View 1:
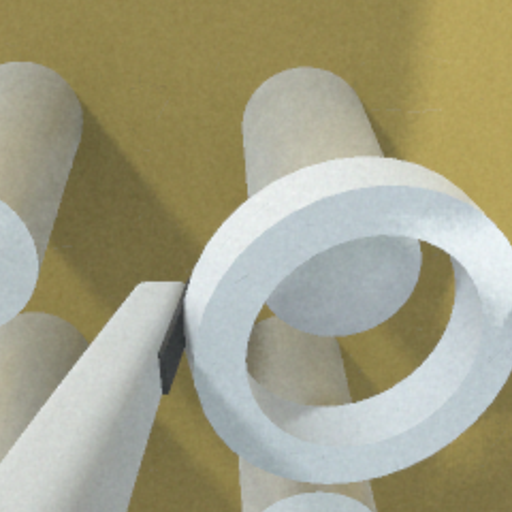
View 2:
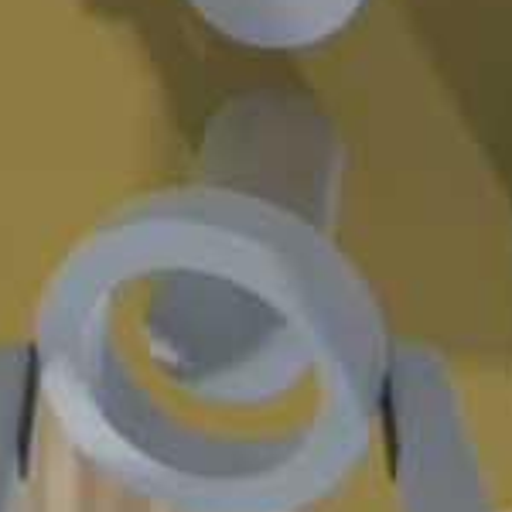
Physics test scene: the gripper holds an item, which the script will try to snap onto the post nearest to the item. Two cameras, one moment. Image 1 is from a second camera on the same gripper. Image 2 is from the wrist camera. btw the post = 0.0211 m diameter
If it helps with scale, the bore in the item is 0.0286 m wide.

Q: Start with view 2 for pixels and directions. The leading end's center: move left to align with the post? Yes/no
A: no

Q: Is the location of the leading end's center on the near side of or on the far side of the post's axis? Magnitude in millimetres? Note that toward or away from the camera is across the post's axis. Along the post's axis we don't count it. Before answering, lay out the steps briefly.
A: View 2: leading end at [220, 338], post at [228, 330]
View 1: leading end at [346, 310], post at [338, 265]
Let g be the gap along the axis, d the offset away from view 2's camera, and s the offset to the right in view 2
s ≈ -0.7 mm
In view 2 it looks 1.2 mm out along the axis: 0.56 g + 0.83 d = 1.2
In view 1 it looks 5.5 mm out along the axis: 0.49 g - 0.8 d - 0.35 s = 5.5
Solving: g = 6.2 mm, d = -2.8 mm
=> 2.8 mm to the near side
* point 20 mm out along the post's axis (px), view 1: [361, 354]
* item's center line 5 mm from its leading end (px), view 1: [358, 331]
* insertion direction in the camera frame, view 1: [-0.16, -0.51, 0.85]
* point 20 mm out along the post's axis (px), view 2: [203, 427]
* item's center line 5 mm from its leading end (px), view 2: [206, 361]
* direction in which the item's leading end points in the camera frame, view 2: [0.31, -0.39, 0.87]
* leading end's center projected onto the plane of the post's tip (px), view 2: [227, 311]
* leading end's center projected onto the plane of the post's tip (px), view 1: [340, 285]
